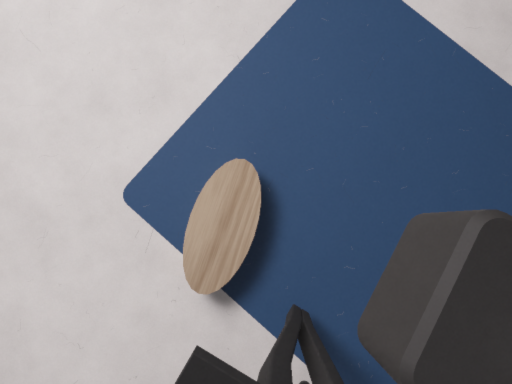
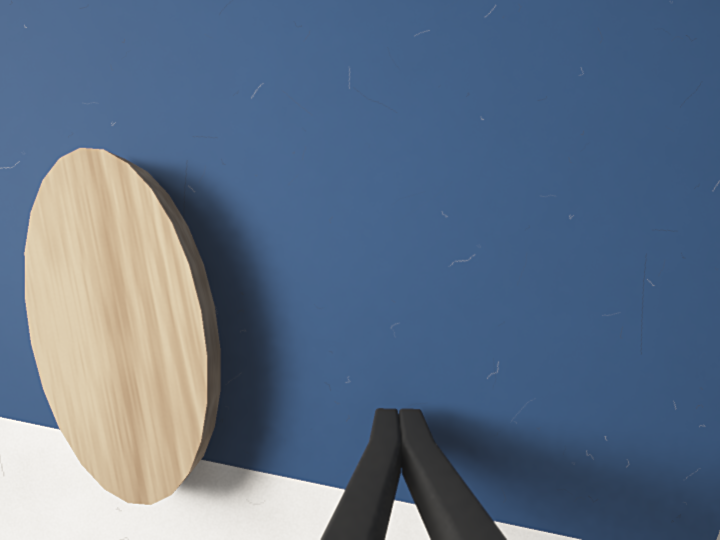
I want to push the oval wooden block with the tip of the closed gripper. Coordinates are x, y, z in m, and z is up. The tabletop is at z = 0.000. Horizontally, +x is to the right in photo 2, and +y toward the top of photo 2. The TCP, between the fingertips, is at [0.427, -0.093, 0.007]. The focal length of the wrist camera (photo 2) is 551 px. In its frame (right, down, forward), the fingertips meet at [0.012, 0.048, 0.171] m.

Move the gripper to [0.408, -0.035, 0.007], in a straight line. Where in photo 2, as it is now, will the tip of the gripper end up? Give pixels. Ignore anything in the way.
[337, 238]

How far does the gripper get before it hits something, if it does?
All the way

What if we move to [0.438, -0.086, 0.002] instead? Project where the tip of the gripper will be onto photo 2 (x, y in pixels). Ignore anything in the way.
[432, 401]
